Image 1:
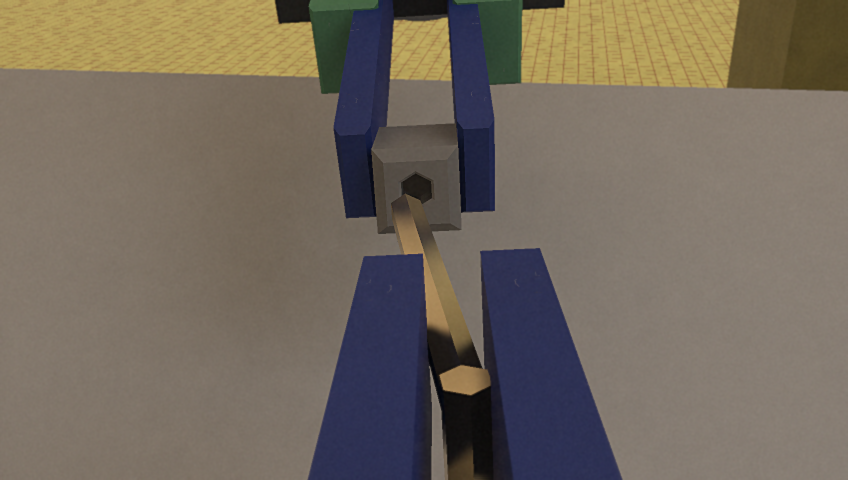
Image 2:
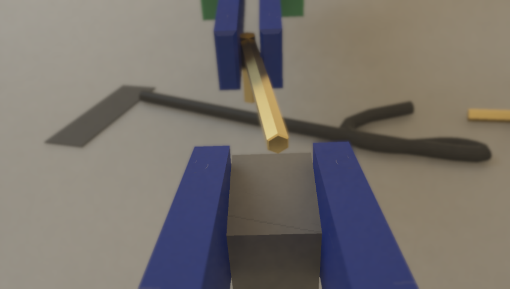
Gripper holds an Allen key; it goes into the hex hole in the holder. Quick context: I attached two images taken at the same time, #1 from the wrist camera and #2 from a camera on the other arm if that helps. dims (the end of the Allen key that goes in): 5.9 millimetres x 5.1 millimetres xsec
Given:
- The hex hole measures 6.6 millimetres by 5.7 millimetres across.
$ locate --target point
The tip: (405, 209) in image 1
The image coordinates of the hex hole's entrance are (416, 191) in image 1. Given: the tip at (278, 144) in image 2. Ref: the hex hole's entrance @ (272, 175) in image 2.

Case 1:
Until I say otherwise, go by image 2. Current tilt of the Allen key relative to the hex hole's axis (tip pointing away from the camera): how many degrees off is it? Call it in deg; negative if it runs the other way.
-3

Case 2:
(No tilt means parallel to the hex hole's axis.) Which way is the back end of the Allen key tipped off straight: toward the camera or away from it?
The back end is tipped away from the camera.

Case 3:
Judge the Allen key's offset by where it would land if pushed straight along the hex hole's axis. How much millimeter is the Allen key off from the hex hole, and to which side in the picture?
1.6 mm to the right

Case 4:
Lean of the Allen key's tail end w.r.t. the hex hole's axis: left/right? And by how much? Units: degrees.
8° left

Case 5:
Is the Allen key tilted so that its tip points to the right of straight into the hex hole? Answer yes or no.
yes

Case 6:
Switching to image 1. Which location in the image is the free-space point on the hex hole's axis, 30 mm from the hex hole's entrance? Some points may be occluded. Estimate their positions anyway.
(411, 242)

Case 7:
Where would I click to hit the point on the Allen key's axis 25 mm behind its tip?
(423, 265)

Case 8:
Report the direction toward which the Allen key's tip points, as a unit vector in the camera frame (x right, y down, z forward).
[-0.12, -0.37, 0.92]

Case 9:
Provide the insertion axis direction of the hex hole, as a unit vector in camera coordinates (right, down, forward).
[0.02, -0.32, 0.95]

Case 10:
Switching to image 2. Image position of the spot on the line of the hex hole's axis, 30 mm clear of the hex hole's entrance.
(270, 100)

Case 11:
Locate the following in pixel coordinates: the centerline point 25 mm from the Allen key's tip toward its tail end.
(263, 94)

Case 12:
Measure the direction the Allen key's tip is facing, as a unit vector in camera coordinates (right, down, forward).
[0.13, 0.55, -0.82]

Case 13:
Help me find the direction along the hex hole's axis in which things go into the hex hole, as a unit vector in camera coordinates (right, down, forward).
[-0.01, 0.61, -0.79]

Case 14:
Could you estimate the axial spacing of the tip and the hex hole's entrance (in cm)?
1.11

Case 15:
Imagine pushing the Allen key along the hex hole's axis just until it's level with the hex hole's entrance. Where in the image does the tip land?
(279, 175)

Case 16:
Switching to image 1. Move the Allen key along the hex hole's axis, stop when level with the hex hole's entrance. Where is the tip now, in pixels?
(408, 192)

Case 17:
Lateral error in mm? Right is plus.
-1.5 mm

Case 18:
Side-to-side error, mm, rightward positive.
-1.5 mm
